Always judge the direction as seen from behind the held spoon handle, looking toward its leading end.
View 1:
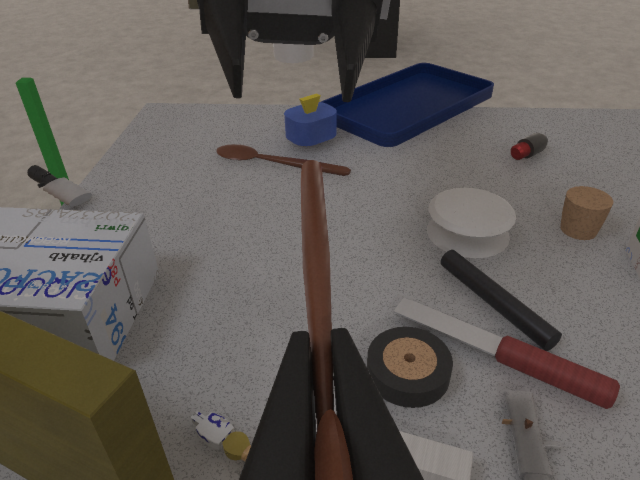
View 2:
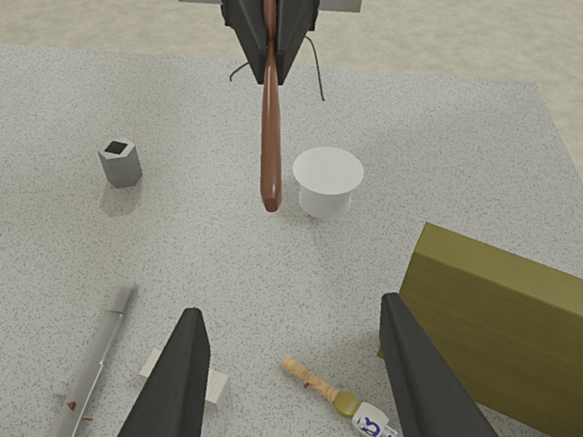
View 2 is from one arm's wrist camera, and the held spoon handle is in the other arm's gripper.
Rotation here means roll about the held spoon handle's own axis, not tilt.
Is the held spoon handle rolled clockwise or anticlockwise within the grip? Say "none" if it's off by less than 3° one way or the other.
Clockwise

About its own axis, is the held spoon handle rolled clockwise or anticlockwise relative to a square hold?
Clockwise
